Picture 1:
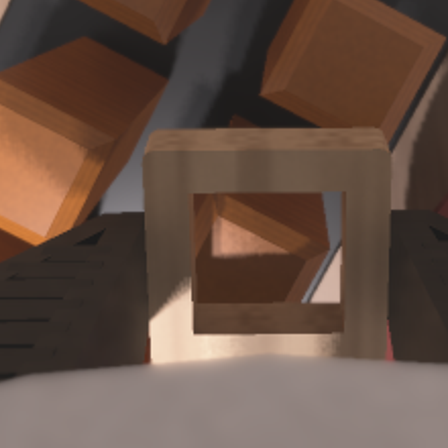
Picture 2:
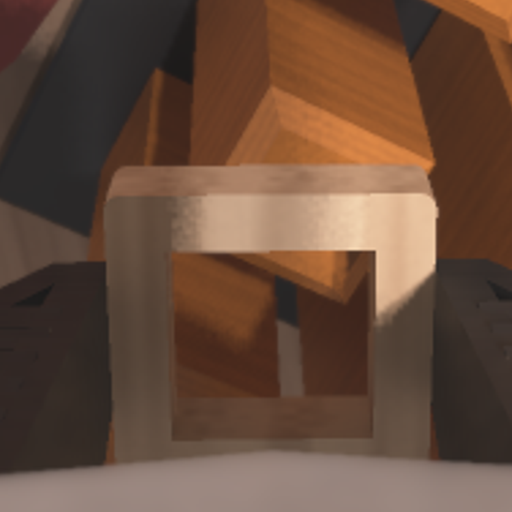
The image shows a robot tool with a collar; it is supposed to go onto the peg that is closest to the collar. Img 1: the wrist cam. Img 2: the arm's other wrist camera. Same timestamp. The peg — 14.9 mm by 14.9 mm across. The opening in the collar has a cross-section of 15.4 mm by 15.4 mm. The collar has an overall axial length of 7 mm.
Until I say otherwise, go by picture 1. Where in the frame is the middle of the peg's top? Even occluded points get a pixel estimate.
[239, 281]

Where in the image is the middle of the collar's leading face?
[268, 236]

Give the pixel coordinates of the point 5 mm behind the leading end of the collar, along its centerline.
[268, 255]

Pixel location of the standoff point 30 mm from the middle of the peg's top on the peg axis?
[225, 378]

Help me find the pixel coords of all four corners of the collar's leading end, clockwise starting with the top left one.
[148, 128], [384, 126], [379, 337], [157, 340]

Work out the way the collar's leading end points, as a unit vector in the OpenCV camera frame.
[-0.03, -0.34, 0.94]

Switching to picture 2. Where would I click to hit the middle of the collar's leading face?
[271, 309]

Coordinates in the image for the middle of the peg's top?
[310, 210]

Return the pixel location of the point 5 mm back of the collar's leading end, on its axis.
[271, 334]

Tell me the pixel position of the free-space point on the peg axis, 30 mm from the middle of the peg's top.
[331, 435]

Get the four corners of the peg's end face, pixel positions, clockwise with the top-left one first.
[282, 127], [403, 184], [337, 289], [218, 237]

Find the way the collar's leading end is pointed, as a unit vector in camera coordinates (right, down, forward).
[-0.03, -0.34, 0.94]

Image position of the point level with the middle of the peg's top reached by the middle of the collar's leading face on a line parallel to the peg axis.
[270, 278]

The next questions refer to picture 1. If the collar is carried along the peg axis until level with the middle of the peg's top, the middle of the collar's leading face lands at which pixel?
[268, 226]

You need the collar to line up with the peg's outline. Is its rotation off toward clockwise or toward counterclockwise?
It's off toward counterclockwise.

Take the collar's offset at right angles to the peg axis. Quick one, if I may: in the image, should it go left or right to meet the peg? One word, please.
left

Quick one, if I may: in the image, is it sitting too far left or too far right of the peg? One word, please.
right

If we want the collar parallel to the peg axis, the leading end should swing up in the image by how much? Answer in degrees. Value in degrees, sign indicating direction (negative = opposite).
-9

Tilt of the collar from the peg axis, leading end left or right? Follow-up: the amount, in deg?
left, 1 degree

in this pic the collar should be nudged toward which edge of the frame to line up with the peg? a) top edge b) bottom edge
b

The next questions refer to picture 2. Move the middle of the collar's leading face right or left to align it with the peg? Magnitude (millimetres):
right, 3.6 mm
